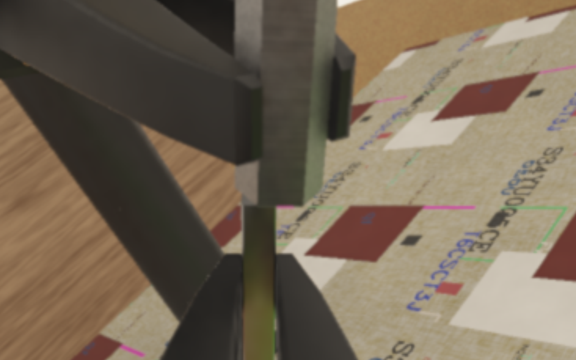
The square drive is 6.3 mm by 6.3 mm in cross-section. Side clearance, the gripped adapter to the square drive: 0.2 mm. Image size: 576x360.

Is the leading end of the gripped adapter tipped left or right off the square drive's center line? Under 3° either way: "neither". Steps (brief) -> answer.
Leading end at (278, 189)
20 mm back along its center line: (284, 54)
If it were straight, that would be at (280, 53)
The difference has a component of 3.7 px right
At about 7.57 px/mm, that's 3.7 / 7.57 = 0.5 mm
Its rear end leans asin(0.5 / 20) = 1° that way, so its leading end points left
So: neither

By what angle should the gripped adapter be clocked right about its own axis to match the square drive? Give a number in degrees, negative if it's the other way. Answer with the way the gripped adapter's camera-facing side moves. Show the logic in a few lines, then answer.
Across its leading end, its midline runs from (237, 189) to (319, 190)
Matched to the square drive, that would run from (237, 188) to (319, 190)
So it's rolled about 1° right
So: -1

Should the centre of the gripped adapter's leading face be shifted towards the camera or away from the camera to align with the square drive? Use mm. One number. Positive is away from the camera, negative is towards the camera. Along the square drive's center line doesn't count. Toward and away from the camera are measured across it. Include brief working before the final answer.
Leading end at (278, 189), square drive at (258, 197)
Gap along the axis ≈ 10.5 mm
Pushed straight on, it lands at (277, 250)
Its miss has a component of 52.5 px towards the camera
Scale that way ≈ 2.9 px/mm
Offset = 52.5 / 2.9 = 18.1 mm
So: 18.1
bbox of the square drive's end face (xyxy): [240, 189, 276, 205]
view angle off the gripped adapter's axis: 63°
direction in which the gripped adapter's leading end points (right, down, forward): [-0.02, 0.86, 0.50]
